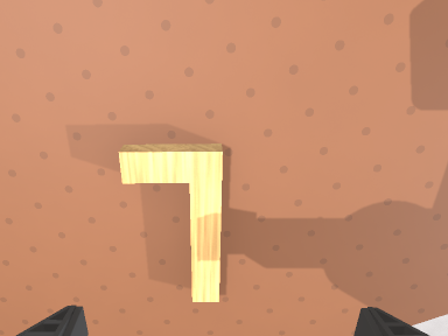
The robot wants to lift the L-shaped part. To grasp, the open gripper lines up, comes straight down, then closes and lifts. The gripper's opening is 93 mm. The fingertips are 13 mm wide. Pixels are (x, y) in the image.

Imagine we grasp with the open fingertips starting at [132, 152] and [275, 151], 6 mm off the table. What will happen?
A finger hits the L-shaped part on the way in.
